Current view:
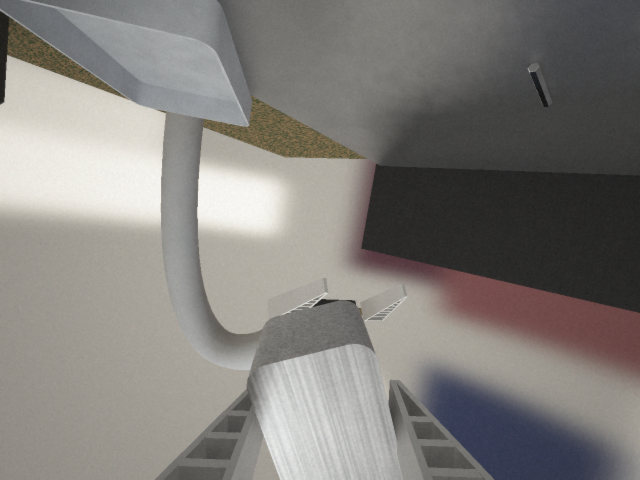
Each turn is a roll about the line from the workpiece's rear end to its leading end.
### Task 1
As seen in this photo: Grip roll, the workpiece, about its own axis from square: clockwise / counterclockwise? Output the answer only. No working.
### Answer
Counterclockwise
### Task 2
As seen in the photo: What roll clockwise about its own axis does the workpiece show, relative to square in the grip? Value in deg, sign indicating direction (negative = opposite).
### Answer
-14
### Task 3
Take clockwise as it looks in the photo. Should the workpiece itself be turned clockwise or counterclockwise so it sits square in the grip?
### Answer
Clockwise
